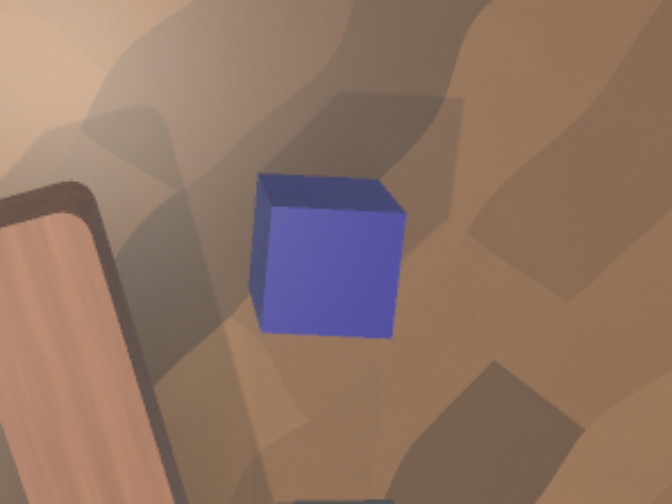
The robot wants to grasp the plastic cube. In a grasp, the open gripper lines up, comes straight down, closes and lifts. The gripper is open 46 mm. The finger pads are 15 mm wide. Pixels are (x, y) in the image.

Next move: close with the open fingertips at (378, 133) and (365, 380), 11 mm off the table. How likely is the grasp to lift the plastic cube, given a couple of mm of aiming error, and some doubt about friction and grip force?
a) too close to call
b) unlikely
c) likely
c
